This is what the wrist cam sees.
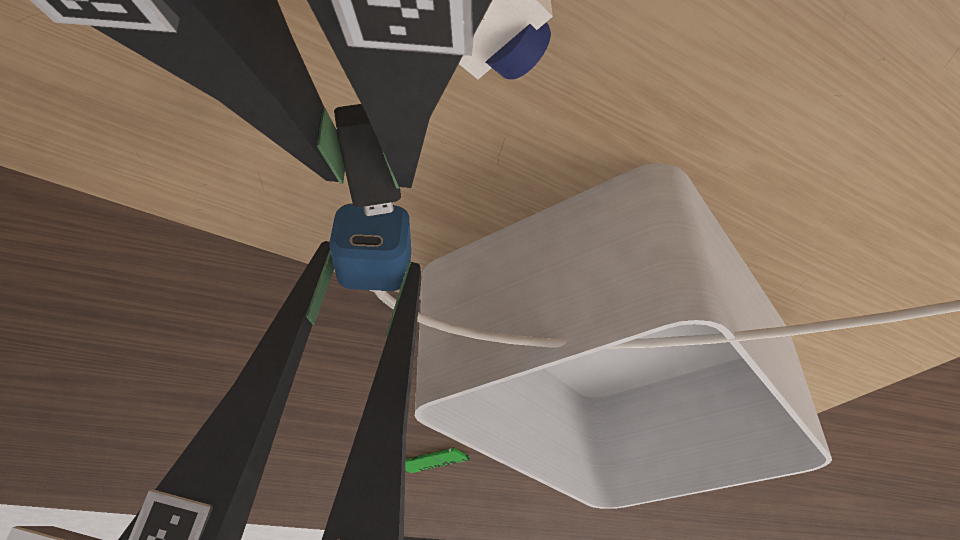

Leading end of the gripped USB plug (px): [379, 211]
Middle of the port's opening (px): [366, 240]
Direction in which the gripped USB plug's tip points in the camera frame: [-0.01, 0.58, 0.81]
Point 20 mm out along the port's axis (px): [359, 197]
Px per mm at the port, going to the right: 3.3
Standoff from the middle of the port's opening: 13.7 mm
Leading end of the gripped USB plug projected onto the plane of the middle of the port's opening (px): [382, 240]
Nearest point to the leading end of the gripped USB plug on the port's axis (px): [361, 211]
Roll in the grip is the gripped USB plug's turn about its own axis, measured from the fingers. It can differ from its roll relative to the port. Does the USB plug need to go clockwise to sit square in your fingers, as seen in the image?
Yes
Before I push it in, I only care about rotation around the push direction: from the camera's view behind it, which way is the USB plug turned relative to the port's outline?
Counterclockwise
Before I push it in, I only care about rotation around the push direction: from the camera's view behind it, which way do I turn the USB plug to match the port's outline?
Clockwise
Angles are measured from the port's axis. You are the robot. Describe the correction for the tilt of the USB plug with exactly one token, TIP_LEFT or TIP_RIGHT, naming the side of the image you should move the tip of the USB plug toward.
TIP_LEFT
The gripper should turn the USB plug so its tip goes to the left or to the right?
So the tip goes to the left.
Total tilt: 3°
